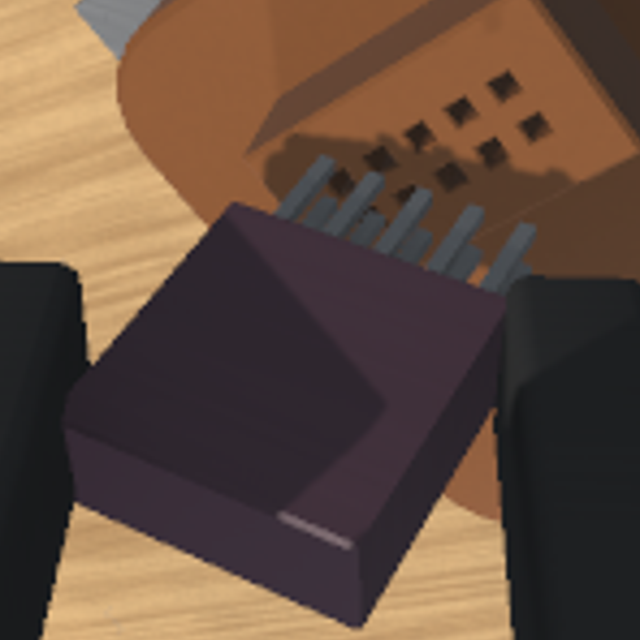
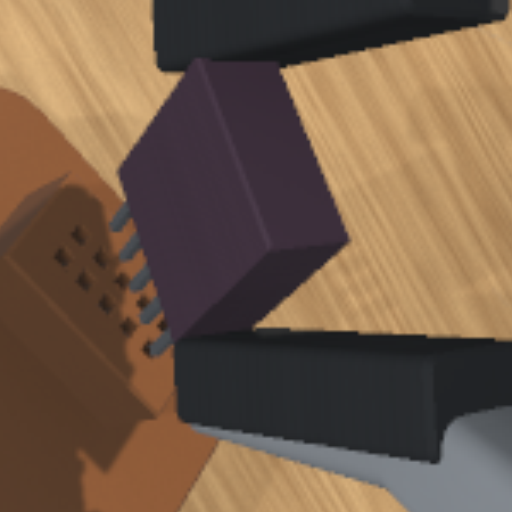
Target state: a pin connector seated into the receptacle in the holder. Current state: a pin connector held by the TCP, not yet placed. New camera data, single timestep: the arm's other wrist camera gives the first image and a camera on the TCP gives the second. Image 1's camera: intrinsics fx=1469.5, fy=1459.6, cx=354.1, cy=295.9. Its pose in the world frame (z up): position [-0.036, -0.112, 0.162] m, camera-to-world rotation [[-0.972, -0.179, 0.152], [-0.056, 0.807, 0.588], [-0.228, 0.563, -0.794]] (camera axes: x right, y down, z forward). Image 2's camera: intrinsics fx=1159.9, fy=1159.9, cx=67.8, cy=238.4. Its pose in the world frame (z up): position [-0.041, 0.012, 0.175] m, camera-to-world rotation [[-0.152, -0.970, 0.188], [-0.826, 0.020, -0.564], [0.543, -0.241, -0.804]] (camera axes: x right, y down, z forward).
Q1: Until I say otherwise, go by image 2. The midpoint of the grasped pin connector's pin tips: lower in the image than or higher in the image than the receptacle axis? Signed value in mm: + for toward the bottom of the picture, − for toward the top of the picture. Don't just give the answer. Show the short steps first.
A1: Tip at (149, 285), receptacle at (116, 292)
Gap along the axis ≈ 6.5 mm
Pushed straight in, it lands at (113, 298)
Its miss has a component of 4.3 px toward the bottom of the picture
Scale that way ≈ 9.41 px/mm
Offset = 4.3 / 9.41 = 0.5 mm
Final answer: +0.5

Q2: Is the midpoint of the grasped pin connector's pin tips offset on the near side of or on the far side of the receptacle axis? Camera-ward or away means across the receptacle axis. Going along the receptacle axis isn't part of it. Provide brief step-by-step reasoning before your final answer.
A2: Image 2: tip at (149, 285), receptacle at (116, 292)
Image 1: tip at (425, 215), receptacle at (435, 156)
Let g be the gap along the axis, d the offset away from image 2's camera, and s the offset downward in image 2
s ≈ 0.5 mm
In image 2 it looks 3.4 mm out along the axis: 0.61 g + 0.79 d = 3.4
In image 1 it looks 3.8 mm out along the axis: 0.52 g - 0.77 d - 0.37 s = 3.8
Solving: g = 6.5 mm, d = -0.8 mm
Final answer: near side

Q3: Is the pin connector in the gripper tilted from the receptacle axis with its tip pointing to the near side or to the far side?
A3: far side

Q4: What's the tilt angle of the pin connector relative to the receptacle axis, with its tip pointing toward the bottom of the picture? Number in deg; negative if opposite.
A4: +16

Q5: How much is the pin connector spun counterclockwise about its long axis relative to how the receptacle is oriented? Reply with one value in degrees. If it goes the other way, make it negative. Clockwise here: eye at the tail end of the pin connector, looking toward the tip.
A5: -41
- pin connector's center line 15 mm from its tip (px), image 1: (312, 373)
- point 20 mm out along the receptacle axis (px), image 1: (370, 328)
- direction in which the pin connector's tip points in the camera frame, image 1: [0.47, -0.65, 0.60]
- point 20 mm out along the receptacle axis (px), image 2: (241, 248)
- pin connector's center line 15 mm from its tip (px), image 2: (212, 215)
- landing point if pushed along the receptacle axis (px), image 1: (443, 166)

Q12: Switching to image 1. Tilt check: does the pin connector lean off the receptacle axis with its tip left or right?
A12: right
